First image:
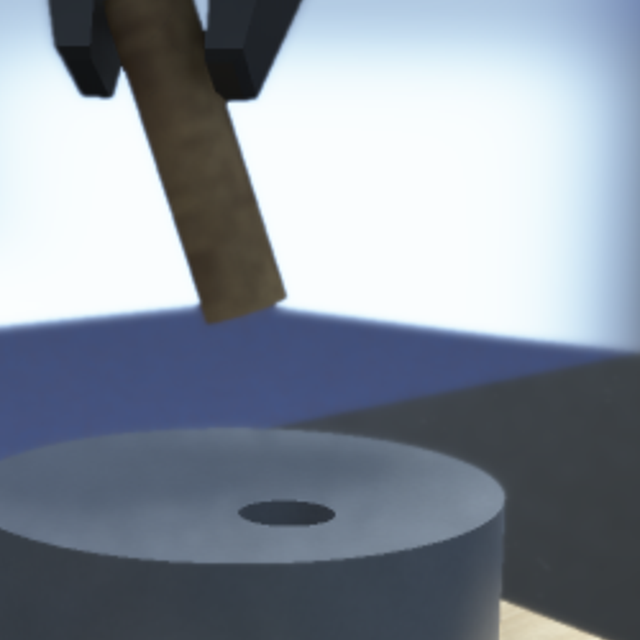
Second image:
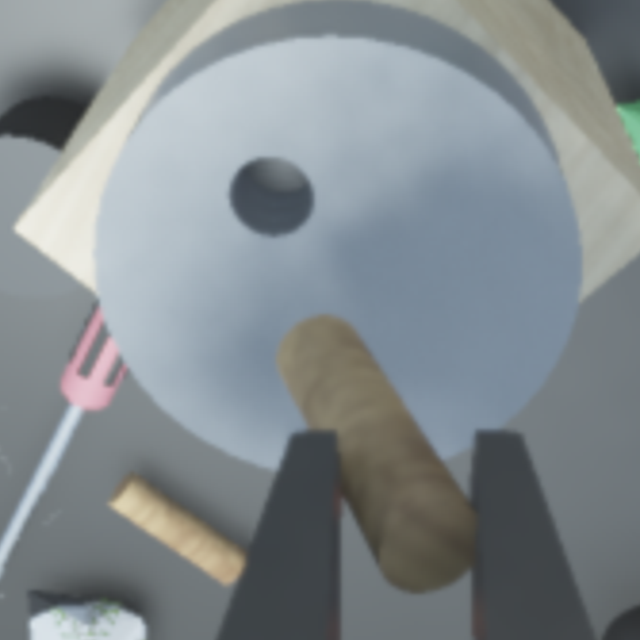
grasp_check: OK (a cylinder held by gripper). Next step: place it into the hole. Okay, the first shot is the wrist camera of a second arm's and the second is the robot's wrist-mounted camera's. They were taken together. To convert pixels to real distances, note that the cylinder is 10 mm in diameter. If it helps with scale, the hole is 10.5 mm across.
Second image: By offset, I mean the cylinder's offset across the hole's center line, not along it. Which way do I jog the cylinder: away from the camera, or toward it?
toward

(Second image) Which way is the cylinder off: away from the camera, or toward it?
away

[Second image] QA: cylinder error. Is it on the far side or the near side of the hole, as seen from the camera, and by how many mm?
Far side, 8.8 mm

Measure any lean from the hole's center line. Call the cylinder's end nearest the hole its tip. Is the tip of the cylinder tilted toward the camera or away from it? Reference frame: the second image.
away

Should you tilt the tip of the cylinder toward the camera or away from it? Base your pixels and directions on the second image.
toward

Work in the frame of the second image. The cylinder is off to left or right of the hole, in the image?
Right

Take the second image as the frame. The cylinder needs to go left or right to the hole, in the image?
Left

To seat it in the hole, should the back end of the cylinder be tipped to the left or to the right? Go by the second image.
left

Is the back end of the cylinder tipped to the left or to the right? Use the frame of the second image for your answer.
right
